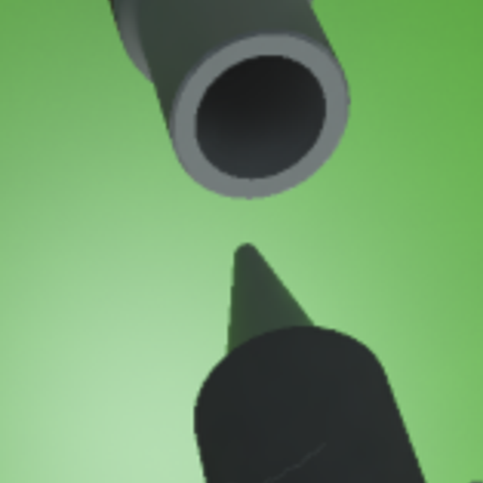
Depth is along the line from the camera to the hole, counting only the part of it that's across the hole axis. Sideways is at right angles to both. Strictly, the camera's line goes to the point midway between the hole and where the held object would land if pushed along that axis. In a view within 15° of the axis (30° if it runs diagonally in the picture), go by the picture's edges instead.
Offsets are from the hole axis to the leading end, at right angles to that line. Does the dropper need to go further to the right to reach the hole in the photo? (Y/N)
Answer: Y
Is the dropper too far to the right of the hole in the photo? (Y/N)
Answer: N
